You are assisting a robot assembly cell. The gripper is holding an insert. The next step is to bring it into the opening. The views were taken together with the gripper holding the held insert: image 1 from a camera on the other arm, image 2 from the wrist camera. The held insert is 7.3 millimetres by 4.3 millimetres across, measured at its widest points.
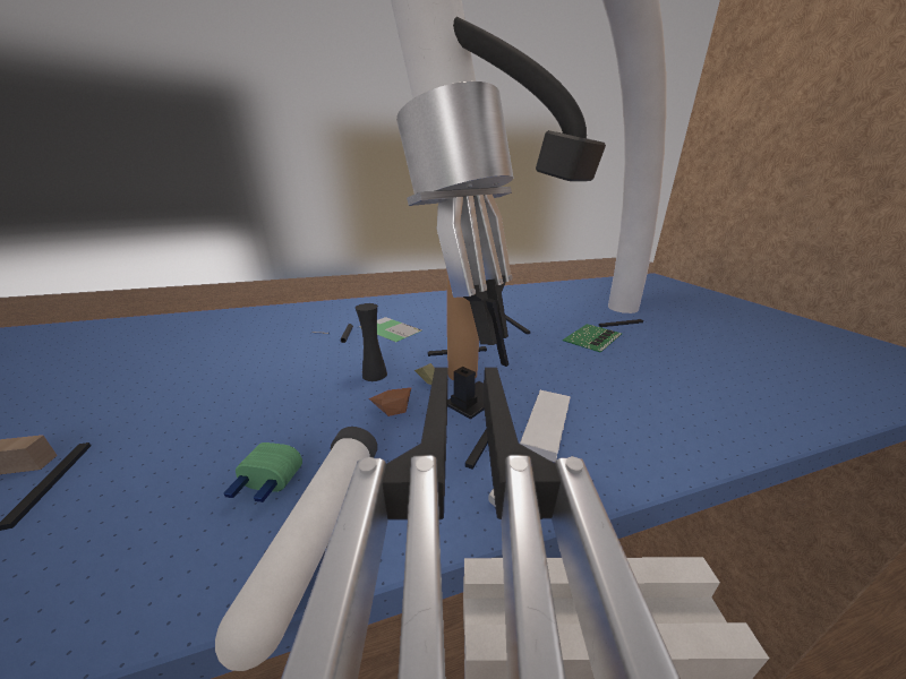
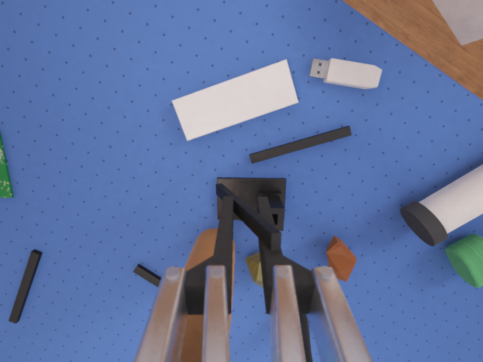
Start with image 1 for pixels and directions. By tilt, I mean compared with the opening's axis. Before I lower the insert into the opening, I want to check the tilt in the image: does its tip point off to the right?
Yes
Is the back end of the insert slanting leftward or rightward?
It slants leftward.
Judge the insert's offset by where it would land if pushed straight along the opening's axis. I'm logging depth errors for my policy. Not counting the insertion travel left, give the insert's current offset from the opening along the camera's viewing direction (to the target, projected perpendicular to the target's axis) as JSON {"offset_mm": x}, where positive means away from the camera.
{"offset_mm": 16.5}
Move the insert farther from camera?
No
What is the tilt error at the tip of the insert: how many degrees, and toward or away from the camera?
17° away from the camera
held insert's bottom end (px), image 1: [505, 364]
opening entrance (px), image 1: [464, 371]
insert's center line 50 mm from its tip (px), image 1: [496, 326]
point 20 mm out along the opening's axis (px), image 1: [464, 353]
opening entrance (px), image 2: [274, 219]
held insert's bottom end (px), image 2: [219, 188]
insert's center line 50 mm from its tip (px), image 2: [247, 215]
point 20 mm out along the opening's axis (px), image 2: [277, 232]
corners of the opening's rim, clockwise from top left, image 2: [270, 214], [277, 214], [277, 225], [270, 225]
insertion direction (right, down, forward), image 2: [0.01, -0.24, 0.97]
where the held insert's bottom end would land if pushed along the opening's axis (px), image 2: [219, 188]
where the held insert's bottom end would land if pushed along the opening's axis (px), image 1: [504, 365]
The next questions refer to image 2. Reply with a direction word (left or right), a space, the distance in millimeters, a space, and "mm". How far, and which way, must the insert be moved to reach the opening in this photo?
right 35.9 mm
